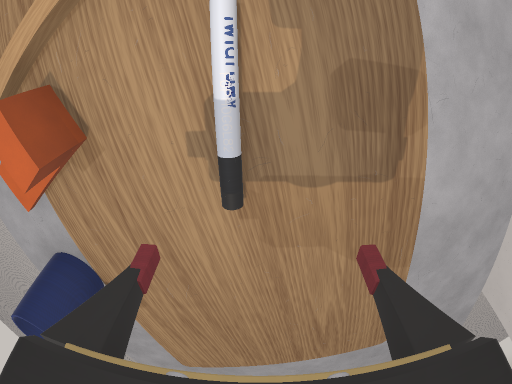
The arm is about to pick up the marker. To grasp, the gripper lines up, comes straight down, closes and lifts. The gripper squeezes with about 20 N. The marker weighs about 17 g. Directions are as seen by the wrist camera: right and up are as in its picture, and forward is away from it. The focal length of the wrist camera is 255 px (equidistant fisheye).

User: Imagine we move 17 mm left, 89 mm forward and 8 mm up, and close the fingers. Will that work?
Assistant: No

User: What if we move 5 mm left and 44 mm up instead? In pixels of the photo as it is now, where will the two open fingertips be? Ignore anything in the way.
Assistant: (147, 153) and (348, 152)
